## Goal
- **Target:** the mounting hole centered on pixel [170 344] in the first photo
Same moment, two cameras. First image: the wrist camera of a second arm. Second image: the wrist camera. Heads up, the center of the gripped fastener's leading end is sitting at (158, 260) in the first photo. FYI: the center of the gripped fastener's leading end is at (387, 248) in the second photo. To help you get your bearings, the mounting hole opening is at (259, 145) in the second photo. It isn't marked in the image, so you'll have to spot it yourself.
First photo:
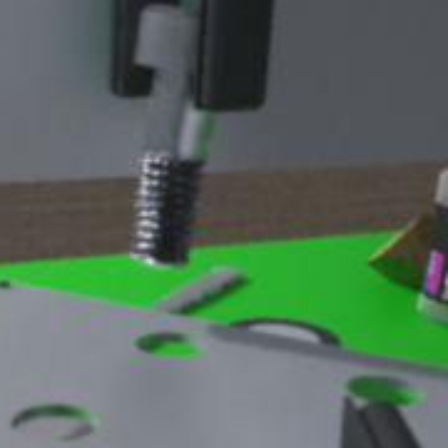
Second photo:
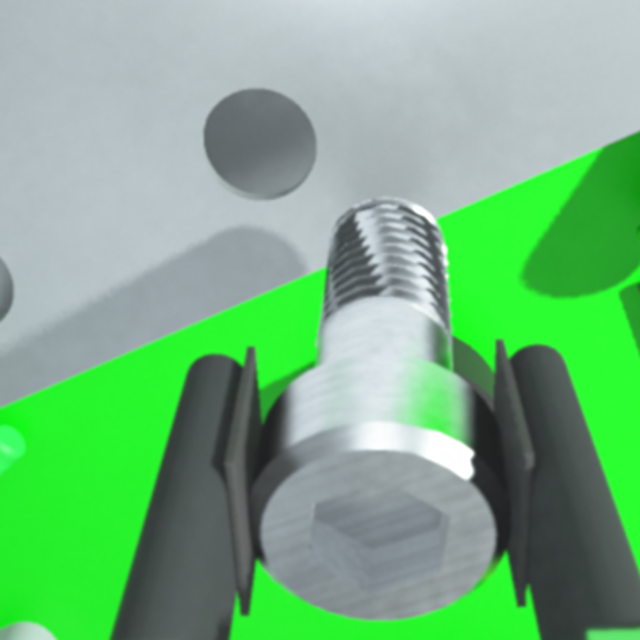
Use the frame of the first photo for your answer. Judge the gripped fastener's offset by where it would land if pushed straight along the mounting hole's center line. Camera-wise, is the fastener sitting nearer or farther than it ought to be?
farther
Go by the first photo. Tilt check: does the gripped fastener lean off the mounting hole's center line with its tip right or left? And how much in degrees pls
left, 6°
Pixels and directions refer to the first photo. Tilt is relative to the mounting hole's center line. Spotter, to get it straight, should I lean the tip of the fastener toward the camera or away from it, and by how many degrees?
Away from the camera, 3°
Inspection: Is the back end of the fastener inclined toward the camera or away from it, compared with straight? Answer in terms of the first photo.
The back end is inclined 3° away from the camera.
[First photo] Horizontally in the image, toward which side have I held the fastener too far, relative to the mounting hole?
The left.
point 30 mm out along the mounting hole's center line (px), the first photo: (176, 242)
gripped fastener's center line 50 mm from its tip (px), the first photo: (185, 89)
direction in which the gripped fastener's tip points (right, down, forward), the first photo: [-0.15, 0.91, 0.38]
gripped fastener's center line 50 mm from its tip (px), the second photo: (381, 431)
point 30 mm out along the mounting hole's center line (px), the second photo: (243, 203)
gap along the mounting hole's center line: 0.0182 m
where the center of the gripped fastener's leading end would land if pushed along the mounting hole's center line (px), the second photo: (385, 210)
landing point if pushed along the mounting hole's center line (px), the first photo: (155, 316)
